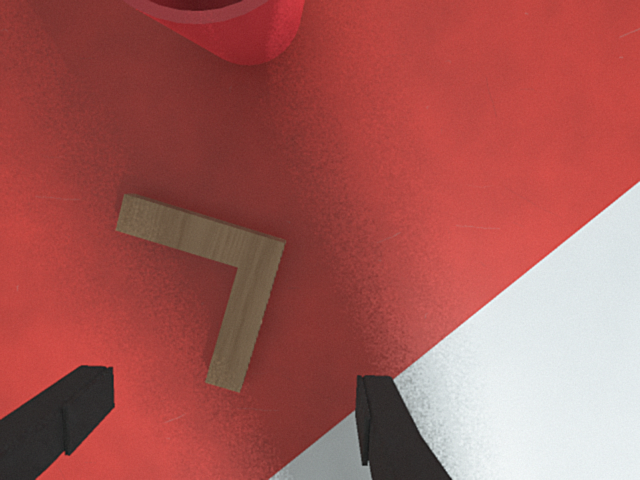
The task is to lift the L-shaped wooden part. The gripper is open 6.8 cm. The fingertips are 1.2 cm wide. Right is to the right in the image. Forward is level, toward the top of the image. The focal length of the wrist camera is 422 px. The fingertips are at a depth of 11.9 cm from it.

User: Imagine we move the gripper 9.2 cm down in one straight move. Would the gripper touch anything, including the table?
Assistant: No.

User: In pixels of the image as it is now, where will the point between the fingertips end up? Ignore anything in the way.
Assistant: [273, 300]

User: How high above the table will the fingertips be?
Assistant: 1.1 cm

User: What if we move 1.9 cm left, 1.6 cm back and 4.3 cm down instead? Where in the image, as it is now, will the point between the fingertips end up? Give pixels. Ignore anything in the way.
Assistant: [210, 374]

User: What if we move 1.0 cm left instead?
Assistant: [199, 390]
